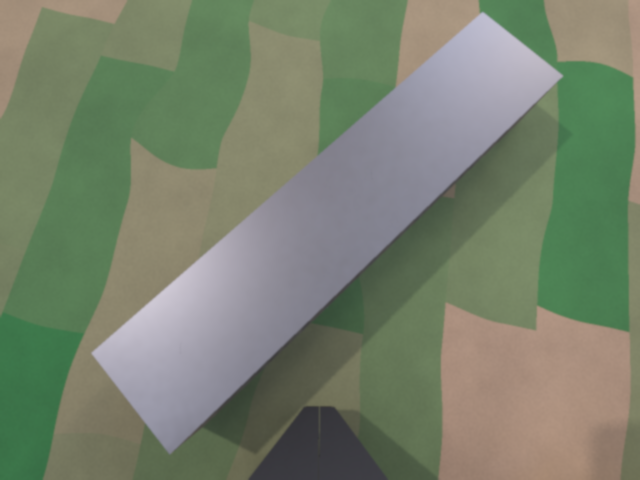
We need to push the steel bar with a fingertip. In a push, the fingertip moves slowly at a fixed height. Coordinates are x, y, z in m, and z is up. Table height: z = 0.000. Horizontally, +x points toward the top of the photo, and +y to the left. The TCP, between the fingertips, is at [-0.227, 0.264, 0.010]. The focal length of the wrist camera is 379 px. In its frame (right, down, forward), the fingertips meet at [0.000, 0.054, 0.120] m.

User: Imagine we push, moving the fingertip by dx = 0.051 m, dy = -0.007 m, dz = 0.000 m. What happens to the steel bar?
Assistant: It slides, and turns clockwise by about 10° (seen from above).

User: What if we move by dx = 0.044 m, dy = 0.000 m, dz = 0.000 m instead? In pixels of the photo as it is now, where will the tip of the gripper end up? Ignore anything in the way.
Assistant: [319, 272]

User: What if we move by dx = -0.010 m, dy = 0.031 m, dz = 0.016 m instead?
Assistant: [204, 462]

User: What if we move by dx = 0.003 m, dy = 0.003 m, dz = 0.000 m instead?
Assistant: [309, 399]

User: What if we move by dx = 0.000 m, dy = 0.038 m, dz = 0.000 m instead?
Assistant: [199, 409]
